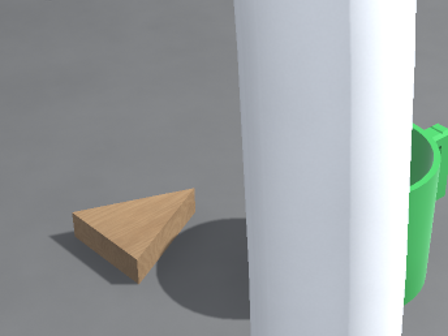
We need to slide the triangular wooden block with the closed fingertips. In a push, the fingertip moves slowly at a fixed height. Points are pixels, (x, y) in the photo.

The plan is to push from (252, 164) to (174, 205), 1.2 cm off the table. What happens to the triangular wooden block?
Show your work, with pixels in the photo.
In the photo, it goes mostly left.
The center of mass is at (135, 231). Projected to the push's height, it's at (135, 226).
The push's line passes through the center of mass.
Pushing left, through the center of mass, slides it with almost no turn.
Answer: It slides along with almost no turn.
